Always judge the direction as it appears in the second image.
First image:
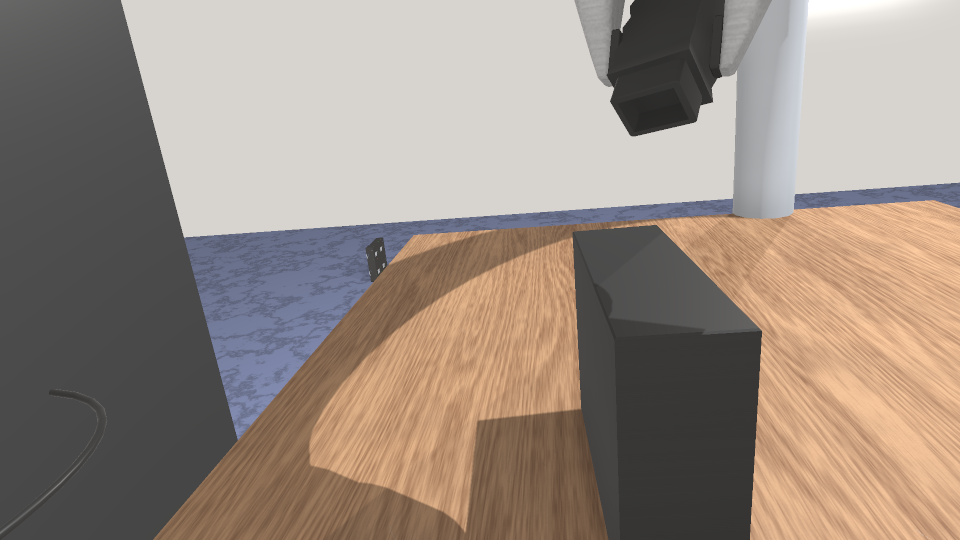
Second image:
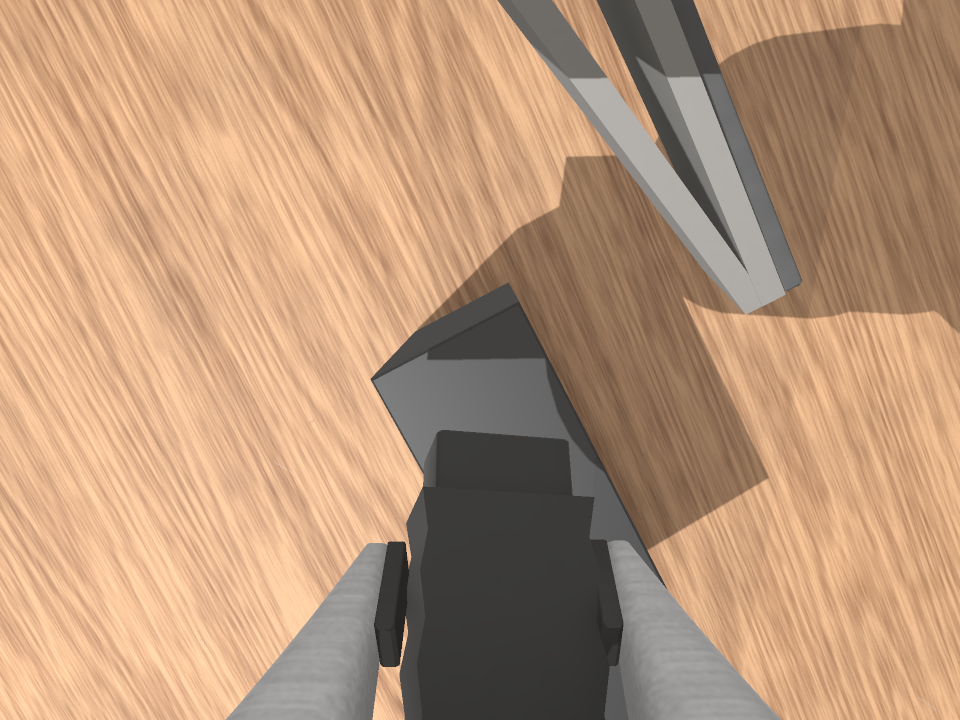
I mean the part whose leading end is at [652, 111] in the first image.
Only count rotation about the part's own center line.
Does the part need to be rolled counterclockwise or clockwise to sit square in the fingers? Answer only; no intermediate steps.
Counterclockwise
